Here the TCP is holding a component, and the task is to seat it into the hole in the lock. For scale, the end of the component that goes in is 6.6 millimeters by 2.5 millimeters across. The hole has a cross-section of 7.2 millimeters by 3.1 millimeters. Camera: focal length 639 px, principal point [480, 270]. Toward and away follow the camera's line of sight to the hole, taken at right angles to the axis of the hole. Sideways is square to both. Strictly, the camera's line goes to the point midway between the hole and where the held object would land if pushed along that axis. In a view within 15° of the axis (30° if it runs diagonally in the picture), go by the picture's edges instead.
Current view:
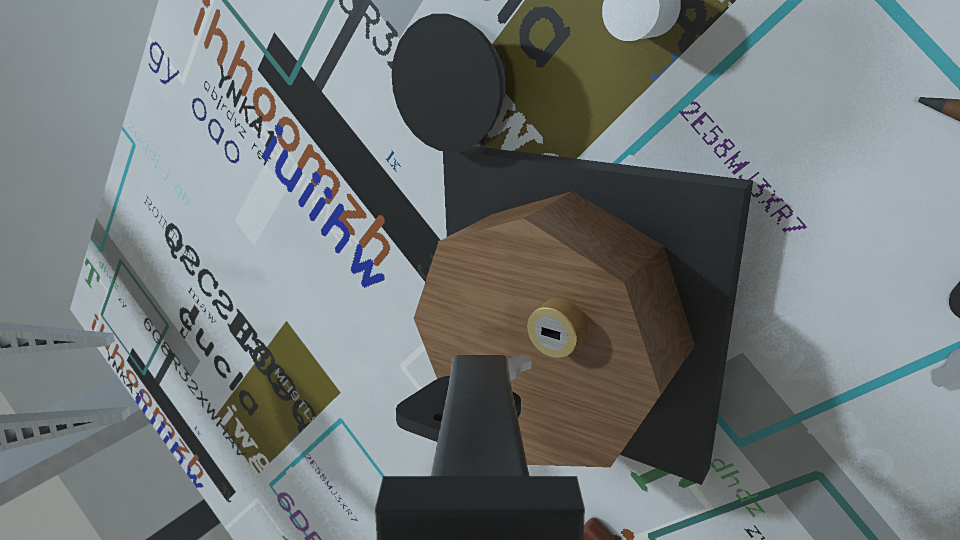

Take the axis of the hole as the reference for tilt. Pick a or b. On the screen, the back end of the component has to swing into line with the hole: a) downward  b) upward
a

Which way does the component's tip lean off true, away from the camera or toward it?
Away

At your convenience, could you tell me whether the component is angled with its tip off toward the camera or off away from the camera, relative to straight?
Away

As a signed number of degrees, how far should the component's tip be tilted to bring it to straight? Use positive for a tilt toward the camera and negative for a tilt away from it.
+5.0°

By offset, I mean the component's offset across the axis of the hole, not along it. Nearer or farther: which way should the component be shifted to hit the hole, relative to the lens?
Farther
